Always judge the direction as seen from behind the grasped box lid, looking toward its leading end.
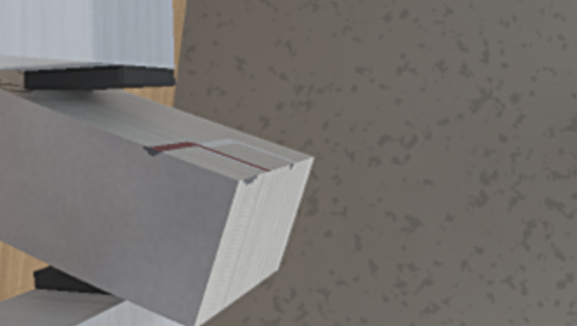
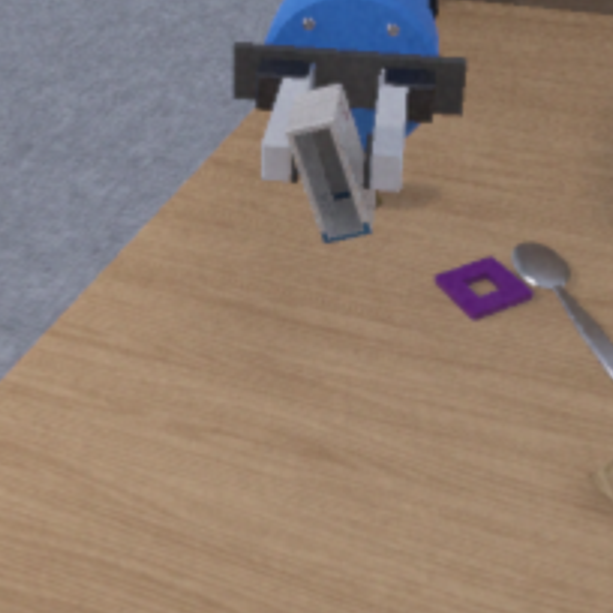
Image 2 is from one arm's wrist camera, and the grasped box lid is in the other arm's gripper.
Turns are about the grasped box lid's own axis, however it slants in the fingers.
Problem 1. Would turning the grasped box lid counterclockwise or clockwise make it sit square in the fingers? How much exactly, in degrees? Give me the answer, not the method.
counterclockwise, 20 degrees

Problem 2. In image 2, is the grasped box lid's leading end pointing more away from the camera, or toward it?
toward

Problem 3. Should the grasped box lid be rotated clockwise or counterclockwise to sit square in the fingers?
counterclockwise
